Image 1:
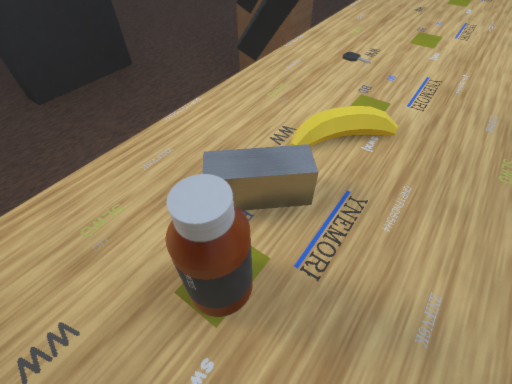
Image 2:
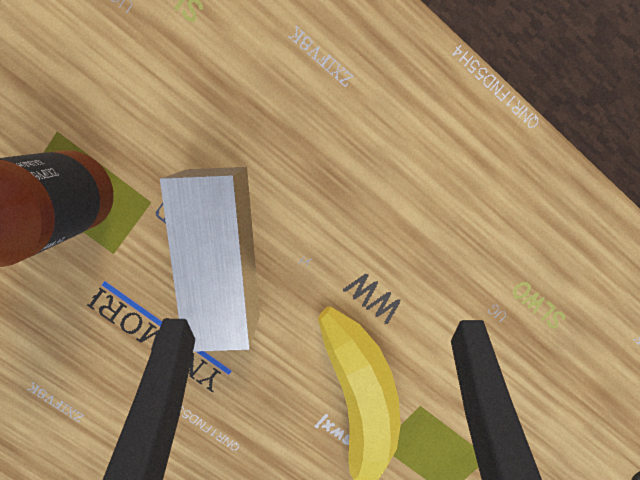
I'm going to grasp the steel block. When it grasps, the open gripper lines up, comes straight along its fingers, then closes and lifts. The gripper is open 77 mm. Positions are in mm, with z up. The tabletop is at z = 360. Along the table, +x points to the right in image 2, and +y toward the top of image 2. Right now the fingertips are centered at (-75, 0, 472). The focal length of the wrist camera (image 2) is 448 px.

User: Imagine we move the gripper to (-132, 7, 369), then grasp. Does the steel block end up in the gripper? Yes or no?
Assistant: Yes
